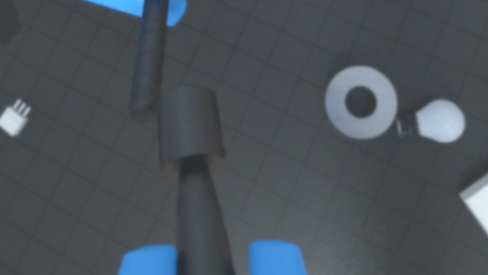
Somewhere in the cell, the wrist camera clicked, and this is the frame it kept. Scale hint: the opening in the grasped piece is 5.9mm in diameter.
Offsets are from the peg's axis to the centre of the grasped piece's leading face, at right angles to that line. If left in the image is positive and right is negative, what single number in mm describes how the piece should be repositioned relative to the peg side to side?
+7 mm
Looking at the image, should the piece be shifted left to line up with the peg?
Yes
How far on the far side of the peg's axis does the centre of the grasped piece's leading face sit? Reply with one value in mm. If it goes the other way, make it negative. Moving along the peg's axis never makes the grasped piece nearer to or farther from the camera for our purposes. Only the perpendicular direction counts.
-6
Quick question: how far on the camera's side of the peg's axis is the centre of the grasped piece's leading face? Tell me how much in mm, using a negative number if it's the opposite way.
6
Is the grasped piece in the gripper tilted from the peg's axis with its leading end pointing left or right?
left
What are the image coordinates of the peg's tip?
[143, 115]
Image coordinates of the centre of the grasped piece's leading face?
[186, 101]
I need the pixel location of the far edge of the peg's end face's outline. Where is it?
[142, 121]
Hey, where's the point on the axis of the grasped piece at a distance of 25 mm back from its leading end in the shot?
[203, 258]
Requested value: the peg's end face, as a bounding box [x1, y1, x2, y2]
[130, 108, 155, 121]
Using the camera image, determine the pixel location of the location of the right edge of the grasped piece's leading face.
[216, 99]
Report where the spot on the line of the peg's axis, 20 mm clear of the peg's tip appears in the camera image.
[129, 233]
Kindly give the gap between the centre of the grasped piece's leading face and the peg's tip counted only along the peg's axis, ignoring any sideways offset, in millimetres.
1 mm
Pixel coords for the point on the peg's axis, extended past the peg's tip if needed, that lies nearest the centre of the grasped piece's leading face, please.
[142, 119]
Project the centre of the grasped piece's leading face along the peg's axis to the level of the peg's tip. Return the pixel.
[186, 97]
